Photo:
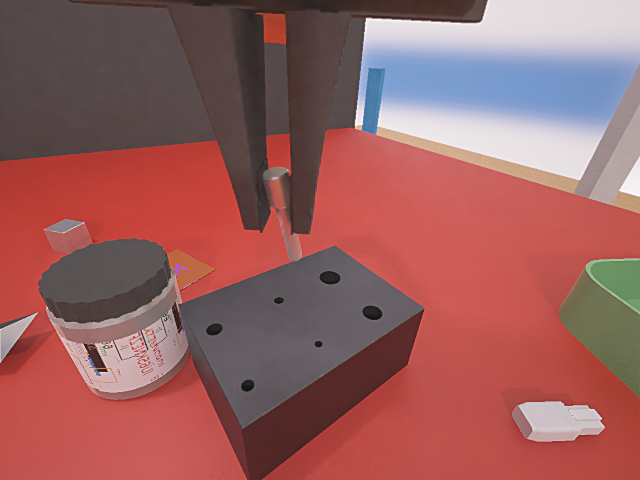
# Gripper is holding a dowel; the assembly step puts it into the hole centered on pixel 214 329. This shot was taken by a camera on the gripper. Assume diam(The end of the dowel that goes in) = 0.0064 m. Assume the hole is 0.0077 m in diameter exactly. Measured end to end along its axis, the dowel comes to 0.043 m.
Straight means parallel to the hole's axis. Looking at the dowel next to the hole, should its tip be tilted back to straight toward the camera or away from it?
Its tip should be tilted back toward the camera.

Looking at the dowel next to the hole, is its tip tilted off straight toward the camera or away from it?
Its tip is tilted off away from the camera.

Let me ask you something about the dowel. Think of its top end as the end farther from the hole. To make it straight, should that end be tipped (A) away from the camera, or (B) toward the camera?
A

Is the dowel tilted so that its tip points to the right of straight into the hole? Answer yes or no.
yes

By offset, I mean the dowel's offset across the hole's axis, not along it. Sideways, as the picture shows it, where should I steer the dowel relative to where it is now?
Further left

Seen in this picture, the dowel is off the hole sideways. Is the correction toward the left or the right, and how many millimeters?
Toward the left, 39.9 mm
